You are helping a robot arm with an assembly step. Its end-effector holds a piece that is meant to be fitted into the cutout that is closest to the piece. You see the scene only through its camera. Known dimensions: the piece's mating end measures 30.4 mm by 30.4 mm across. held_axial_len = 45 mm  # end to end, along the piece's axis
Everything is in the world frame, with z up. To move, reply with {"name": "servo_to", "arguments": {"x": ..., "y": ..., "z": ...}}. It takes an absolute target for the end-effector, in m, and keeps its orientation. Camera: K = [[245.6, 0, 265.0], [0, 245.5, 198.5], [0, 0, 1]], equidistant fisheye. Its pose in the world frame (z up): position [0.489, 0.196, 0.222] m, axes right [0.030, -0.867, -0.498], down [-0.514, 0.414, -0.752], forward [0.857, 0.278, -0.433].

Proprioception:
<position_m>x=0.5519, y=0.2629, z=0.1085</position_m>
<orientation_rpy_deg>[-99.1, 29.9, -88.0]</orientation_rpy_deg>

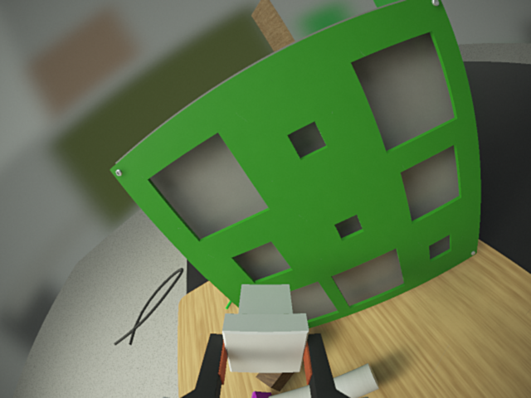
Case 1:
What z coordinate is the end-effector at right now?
0.1085
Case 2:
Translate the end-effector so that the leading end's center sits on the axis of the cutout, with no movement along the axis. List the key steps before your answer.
Now at x=0.5519, y=0.2629, z=0.1085
Move by x=0.0000, y=-0.0033, z=0.0111
x: 0.5519 + 0.0000 = 0.5519
y: 0.2629 - 0.0033 = 0.2596
z: 0.1085 + 0.0111 = 0.1196
=> {"name": "servo_to", "arguments": {"x": 0.5519, "y": 0.2596, "z": 0.1196}}
